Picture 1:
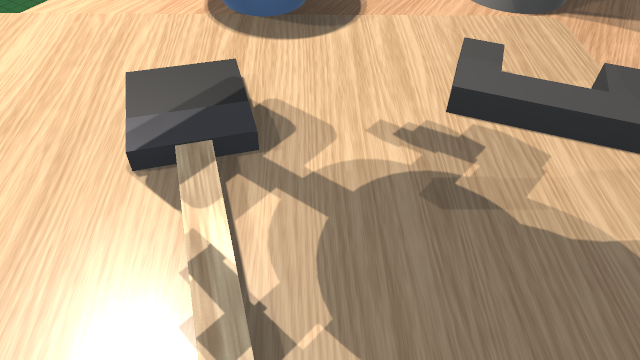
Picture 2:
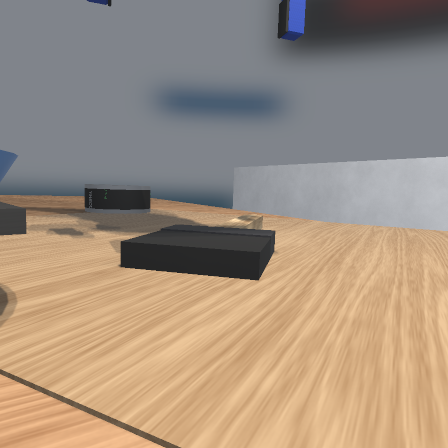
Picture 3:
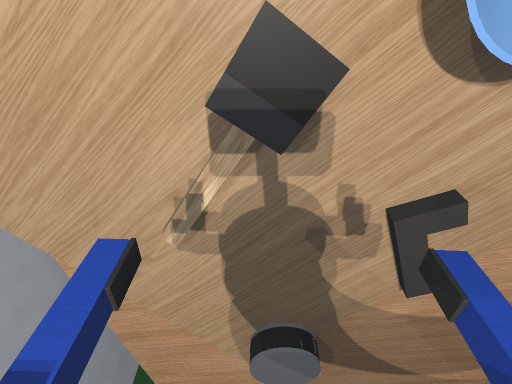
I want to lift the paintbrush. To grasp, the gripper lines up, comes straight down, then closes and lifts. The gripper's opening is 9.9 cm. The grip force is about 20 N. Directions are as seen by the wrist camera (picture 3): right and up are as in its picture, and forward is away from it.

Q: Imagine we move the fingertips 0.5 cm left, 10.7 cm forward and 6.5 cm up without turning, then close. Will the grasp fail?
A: No

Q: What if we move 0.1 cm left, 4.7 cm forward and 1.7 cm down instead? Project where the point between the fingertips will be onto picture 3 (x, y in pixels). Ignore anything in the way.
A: (270, 266)

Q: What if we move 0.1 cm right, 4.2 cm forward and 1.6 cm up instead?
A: (275, 202)
